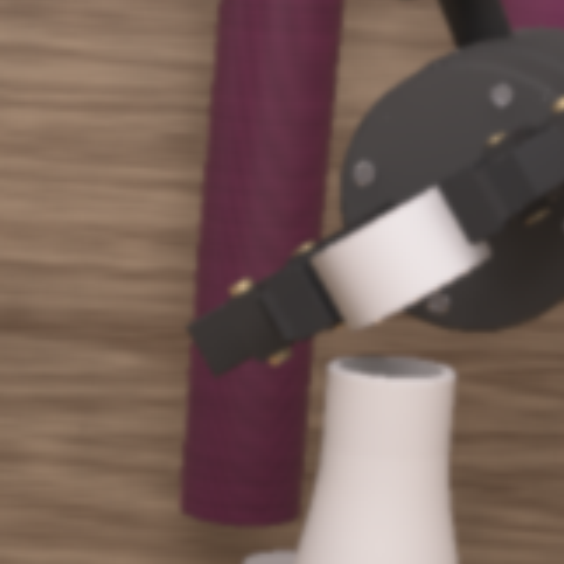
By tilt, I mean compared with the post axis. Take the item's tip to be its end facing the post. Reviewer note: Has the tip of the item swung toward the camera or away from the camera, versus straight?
The tip has swung 7° toward the camera.
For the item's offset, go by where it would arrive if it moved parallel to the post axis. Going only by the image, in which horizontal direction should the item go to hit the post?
Leftward
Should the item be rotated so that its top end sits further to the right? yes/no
yes
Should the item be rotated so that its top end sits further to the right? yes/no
yes
